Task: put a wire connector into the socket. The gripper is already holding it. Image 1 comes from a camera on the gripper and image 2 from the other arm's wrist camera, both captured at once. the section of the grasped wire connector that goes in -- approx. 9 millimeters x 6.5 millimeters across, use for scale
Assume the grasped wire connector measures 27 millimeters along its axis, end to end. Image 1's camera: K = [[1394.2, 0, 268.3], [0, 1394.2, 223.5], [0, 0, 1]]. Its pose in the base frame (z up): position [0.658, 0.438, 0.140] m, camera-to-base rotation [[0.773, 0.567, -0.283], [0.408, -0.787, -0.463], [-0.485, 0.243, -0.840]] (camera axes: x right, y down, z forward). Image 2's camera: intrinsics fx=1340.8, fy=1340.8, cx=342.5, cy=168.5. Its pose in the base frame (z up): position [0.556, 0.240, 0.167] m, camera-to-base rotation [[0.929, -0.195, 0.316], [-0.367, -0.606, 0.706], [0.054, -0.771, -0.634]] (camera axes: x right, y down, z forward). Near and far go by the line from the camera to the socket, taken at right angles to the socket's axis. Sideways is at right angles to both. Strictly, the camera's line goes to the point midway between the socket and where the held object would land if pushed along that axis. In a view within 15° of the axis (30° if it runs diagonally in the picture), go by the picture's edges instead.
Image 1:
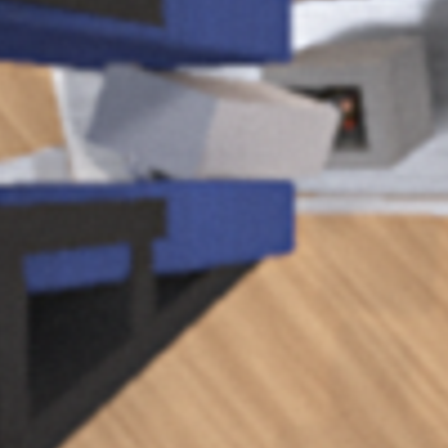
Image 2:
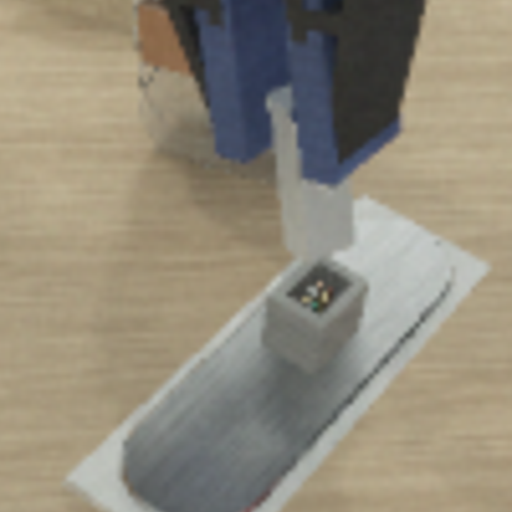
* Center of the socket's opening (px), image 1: (323, 119)
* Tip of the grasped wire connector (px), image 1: (292, 128)
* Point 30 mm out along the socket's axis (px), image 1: (166, 216)
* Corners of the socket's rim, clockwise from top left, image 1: (278, 87), (360, 84), (369, 151), (288, 152)
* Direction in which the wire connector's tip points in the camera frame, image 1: [0.43, -0.04, 0.90]
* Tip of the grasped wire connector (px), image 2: (321, 247)
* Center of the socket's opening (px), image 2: (319, 287)
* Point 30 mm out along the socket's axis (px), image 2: (344, 149)
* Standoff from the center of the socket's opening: 7.9 mm
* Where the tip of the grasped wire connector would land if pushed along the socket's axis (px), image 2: (315, 281)
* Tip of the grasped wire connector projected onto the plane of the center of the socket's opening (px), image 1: (327, 106)
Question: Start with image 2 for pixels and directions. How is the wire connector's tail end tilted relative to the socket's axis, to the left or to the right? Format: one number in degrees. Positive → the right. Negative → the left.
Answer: -13
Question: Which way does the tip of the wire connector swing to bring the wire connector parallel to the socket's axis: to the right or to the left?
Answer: Left
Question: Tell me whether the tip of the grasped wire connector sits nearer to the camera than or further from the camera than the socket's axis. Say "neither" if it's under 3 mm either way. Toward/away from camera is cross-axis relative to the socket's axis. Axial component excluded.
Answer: neither
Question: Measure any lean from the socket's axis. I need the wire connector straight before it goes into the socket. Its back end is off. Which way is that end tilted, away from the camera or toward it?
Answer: Away from the camera.
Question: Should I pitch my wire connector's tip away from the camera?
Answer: Yes.
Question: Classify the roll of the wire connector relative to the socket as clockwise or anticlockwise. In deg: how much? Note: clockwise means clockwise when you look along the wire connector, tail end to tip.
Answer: 20° clockwise
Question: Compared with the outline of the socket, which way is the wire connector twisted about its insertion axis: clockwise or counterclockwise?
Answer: It's twisted clockwise.
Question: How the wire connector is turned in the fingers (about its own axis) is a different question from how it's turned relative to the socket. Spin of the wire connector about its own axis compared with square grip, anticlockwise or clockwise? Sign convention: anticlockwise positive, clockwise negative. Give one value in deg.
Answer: -20
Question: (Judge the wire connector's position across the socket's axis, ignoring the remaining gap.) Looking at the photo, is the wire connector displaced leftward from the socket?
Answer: Yes
